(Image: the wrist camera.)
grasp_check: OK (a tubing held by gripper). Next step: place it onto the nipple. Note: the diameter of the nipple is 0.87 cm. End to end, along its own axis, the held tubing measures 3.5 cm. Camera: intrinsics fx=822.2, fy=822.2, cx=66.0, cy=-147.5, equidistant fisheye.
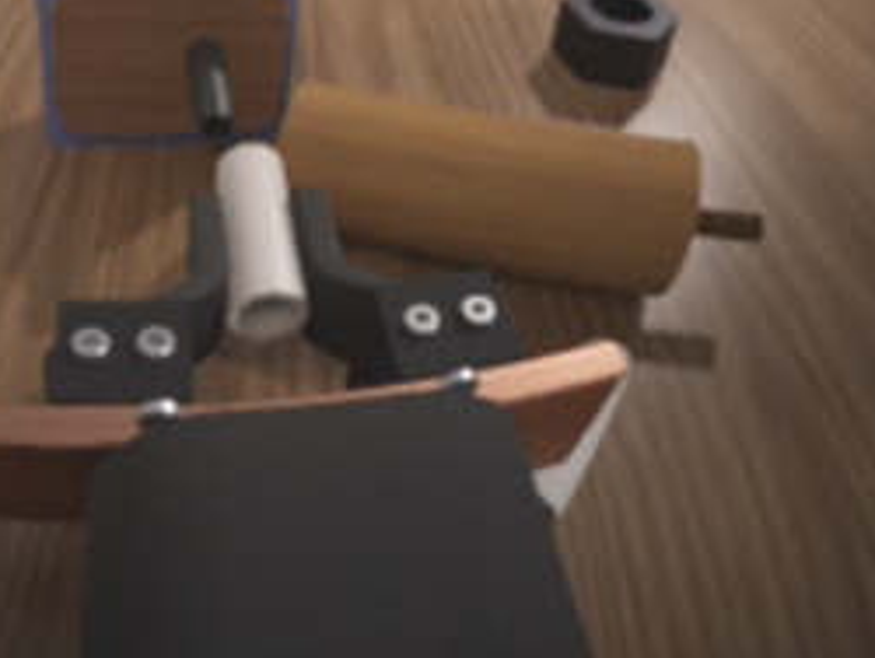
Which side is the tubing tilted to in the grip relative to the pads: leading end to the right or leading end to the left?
right

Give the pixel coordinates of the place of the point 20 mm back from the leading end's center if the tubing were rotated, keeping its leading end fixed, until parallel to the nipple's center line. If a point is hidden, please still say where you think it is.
x=263, y=249

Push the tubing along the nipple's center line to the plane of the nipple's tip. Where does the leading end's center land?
x=239, y=121

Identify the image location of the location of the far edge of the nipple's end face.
x=217, y=140

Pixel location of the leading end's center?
x=248, y=168

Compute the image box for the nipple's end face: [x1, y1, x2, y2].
[197, 113, 232, 140]

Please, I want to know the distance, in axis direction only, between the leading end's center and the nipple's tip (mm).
14 mm

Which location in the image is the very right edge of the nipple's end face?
x=232, y=123

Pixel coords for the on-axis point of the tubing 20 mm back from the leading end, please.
x=259, y=247

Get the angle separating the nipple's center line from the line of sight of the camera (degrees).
38°

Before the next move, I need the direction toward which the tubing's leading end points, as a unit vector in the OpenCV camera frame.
[0.09, -0.30, 0.95]

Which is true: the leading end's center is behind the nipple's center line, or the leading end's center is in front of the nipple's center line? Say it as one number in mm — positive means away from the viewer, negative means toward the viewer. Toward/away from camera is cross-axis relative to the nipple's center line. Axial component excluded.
0

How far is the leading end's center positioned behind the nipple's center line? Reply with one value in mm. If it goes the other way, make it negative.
0

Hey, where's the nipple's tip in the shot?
x=215, y=127

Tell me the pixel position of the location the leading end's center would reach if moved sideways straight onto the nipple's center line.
x=222, y=174
